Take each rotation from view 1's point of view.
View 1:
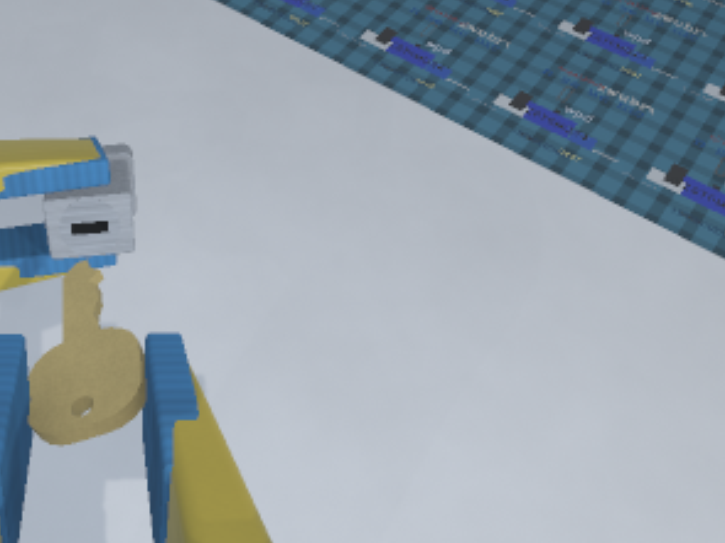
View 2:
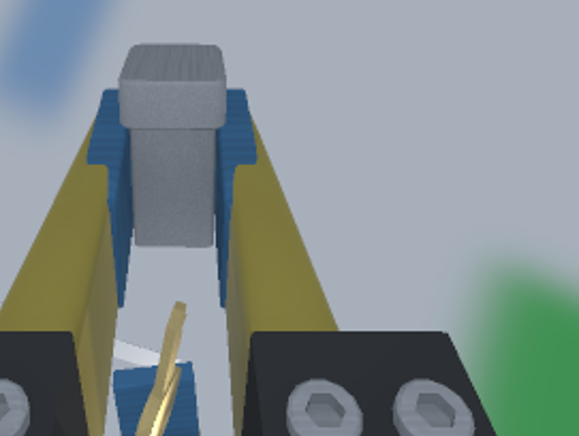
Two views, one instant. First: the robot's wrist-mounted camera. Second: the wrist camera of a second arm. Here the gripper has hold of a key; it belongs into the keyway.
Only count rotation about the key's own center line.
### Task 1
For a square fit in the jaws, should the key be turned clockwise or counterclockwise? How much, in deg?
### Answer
clockwise, 23.6 degrees
